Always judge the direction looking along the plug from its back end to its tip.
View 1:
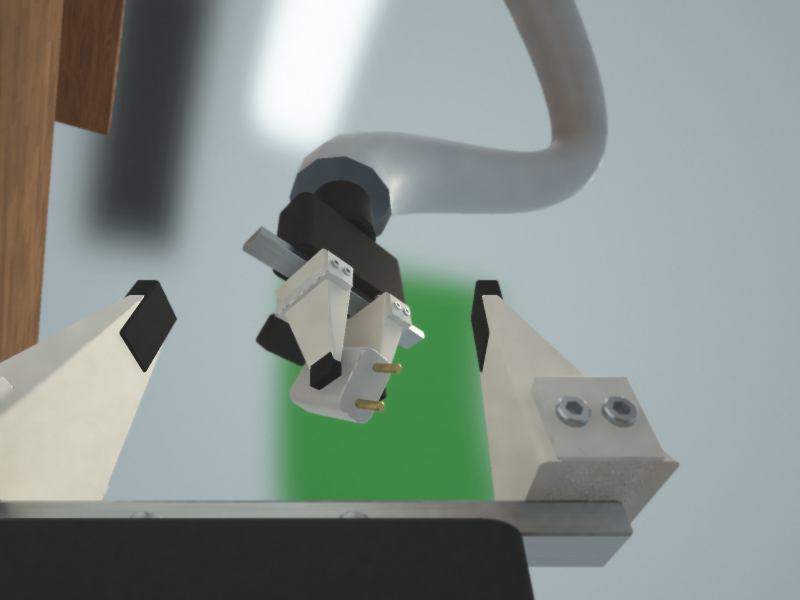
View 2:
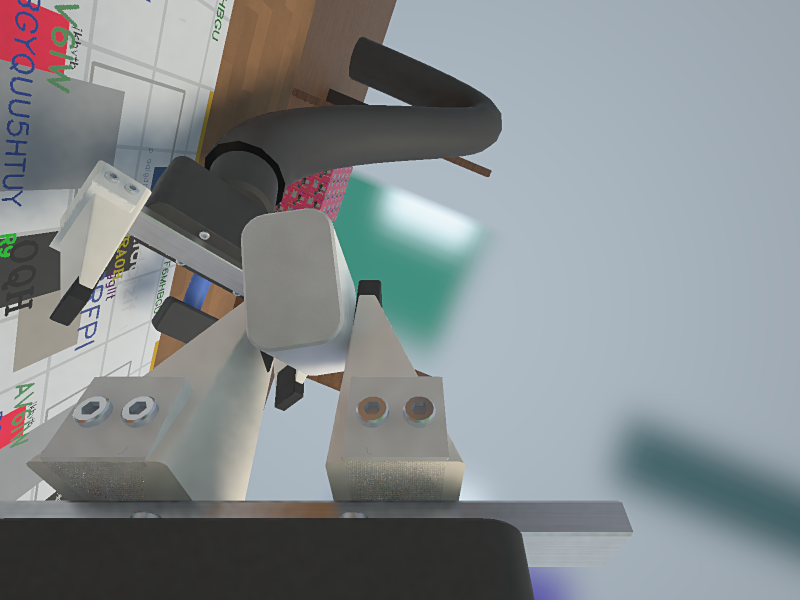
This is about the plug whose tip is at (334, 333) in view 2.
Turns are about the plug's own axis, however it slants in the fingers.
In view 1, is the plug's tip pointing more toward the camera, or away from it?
Toward
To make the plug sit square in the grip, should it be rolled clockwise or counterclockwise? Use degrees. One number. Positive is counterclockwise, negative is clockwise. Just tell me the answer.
-8.8
